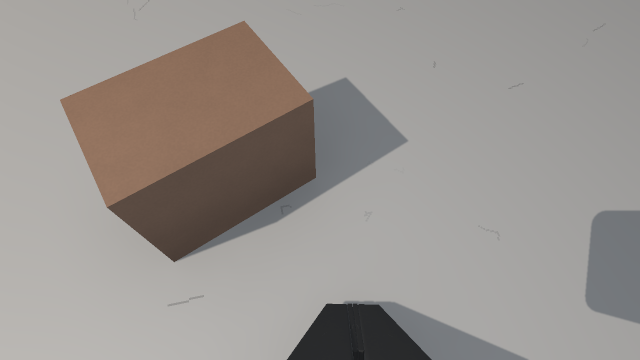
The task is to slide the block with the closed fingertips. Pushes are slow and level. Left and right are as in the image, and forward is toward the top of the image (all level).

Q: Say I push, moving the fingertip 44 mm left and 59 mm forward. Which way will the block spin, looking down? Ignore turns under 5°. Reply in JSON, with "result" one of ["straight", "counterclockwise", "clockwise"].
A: {"result": "counterclockwise"}

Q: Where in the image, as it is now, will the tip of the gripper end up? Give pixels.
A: [242, 167]

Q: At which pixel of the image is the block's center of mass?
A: [208, 144]
